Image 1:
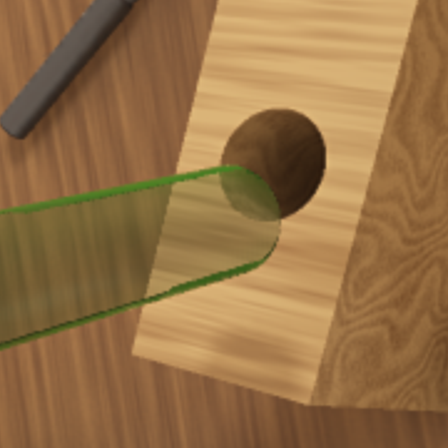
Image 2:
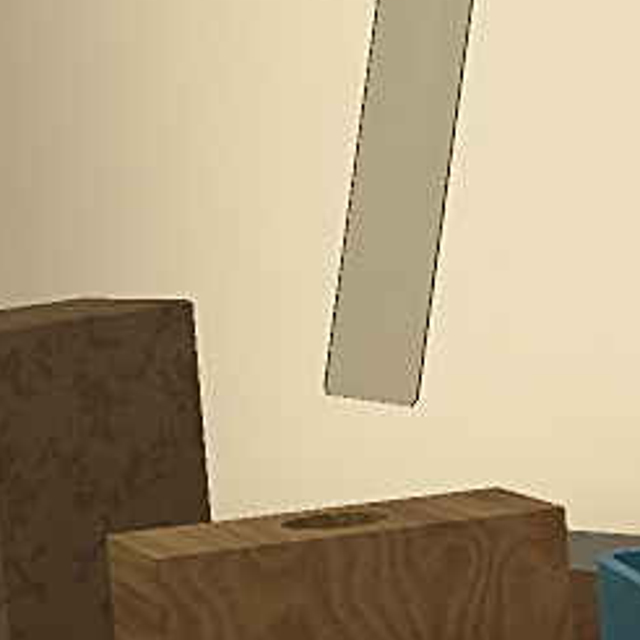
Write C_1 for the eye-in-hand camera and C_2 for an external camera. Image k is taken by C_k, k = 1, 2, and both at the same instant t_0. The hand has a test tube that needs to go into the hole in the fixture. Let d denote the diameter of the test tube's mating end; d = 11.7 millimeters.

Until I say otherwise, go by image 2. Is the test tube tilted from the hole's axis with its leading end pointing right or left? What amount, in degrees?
left, 12°
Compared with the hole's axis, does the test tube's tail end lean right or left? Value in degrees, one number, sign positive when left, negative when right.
-12
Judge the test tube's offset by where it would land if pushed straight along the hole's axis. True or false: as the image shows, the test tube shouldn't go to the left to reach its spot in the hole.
False
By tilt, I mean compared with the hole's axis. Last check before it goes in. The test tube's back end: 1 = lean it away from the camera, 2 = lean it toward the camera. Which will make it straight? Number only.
2
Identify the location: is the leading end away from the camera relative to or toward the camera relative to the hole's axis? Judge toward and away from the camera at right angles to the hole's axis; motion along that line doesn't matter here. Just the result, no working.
away
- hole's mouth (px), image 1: [271, 164]
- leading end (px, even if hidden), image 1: [233, 219]
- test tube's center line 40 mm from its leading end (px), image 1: [1, 279]
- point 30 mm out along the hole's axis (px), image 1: [128, 120]
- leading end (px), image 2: [370, 400]
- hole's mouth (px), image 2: [334, 520]
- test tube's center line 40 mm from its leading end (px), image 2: [414, 75]
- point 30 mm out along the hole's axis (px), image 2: [314, 273]
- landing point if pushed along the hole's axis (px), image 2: [378, 509]
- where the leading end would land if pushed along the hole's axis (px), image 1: [291, 233]
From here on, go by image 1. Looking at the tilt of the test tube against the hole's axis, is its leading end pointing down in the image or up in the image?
up
